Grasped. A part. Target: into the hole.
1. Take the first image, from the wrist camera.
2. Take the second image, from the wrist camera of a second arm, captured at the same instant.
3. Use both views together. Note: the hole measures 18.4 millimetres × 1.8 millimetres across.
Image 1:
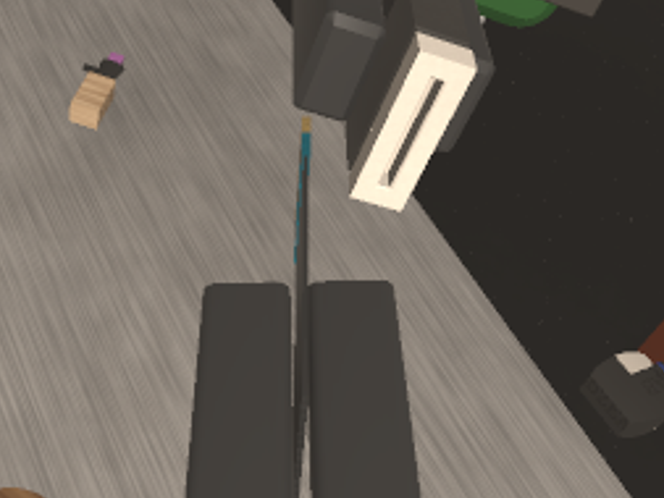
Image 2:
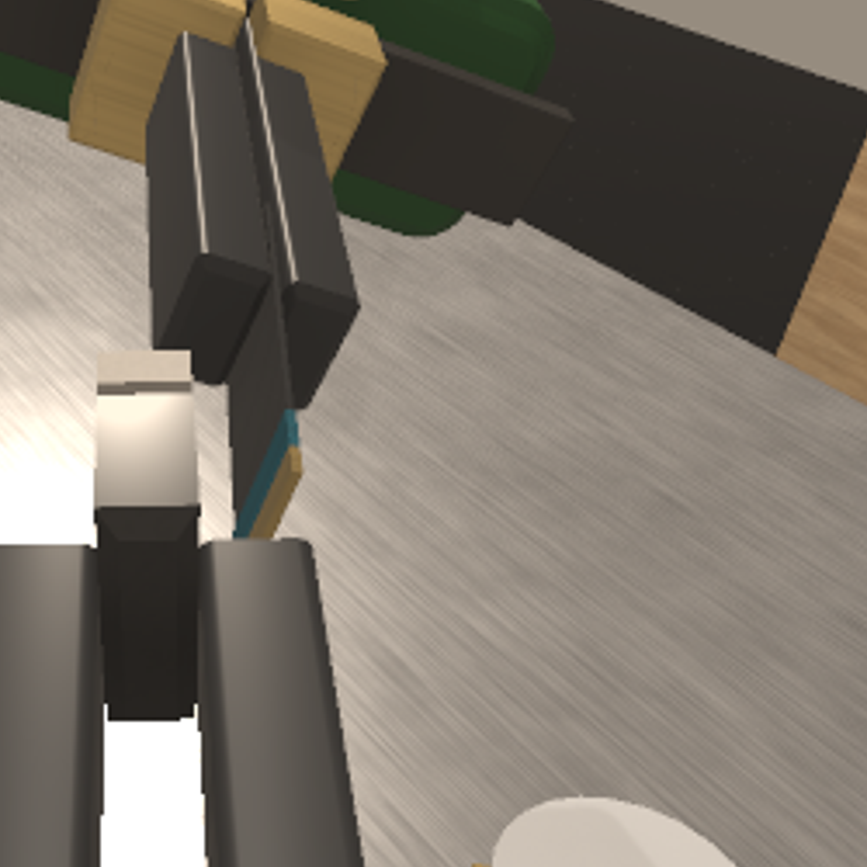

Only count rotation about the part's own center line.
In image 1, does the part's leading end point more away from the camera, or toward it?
away

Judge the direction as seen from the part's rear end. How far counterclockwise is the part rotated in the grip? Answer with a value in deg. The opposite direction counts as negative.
-4

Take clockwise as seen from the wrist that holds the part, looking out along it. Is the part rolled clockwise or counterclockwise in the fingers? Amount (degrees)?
4° clockwise

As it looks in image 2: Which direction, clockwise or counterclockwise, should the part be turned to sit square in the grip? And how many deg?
4° clockwise

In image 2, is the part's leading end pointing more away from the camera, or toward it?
toward
